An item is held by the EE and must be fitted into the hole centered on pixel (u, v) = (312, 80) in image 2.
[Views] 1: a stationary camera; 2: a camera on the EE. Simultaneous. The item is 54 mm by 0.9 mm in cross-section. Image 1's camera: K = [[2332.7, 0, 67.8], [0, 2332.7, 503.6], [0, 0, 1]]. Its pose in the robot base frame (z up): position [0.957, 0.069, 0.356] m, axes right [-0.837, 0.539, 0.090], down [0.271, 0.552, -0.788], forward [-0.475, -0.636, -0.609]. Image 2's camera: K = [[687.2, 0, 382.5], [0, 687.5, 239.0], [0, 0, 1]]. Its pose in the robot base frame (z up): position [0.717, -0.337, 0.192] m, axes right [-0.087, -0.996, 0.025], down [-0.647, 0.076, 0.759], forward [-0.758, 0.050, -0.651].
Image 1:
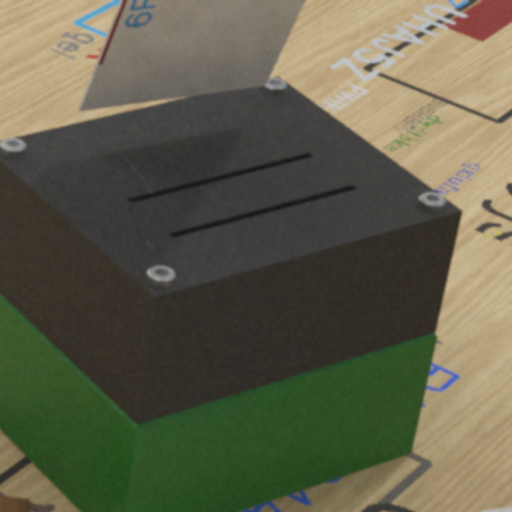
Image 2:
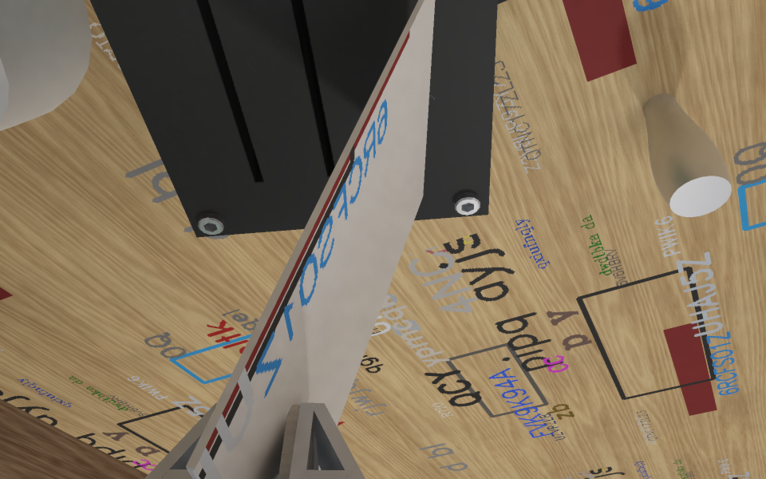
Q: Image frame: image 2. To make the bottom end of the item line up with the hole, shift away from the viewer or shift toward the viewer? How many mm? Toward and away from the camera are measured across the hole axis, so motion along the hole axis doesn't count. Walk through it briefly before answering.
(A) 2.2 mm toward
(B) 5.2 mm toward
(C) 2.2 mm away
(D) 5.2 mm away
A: Image 2: tip at (426, 102), hole at (312, 80)
Image 1: tip at (173, 97), hole at (222, 176)
Let g be the gap along the axis, d the offset away from image 2's camera, and s the offset to the right in image 2
s ≈ 22.8 mm
In image 2 it looks 2.0 mm out along the axis: 0.6 g + 0.8 d - 0.11 s = 2.0
In image 1 it looks 17.6 mm out along the axis: 0.87 g + 0.28 d + 0.4 s = 17.6
Solving: g = 10.5 mm, d = -2.2 mm
=> C

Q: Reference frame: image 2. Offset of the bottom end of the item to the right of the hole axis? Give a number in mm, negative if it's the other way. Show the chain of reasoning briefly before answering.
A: Tip at (426, 102), hole at (312, 80)
Gap along the axis ≈ 10.4 mm
Pushed straight in, it lands at (423, 70)
Its miss has a component of 111.0 px to the right
Scale that way ≈ 4.86 px/mm
Offset = 111.0 / 4.86 = 22.8 mm
=> 22.8

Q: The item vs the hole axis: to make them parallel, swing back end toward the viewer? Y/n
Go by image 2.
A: yes

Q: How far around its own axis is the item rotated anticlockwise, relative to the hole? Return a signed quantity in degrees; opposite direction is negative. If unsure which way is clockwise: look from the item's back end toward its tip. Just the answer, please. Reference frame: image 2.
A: -5

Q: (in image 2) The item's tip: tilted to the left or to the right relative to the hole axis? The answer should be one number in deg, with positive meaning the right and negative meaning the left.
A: 19
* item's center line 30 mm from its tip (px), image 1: (211, 9)
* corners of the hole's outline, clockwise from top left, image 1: (128, 198), (307, 152), (312, 156), (133, 202)
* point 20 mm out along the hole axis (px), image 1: (233, 103)
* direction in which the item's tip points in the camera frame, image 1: [-0.27, 0.57, 0.78]
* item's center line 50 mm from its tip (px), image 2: (340, 309)
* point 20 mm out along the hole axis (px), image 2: (308, 145)
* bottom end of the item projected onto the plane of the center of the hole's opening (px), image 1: (168, 134)

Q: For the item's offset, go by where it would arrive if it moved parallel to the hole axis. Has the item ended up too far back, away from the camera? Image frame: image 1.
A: Yes
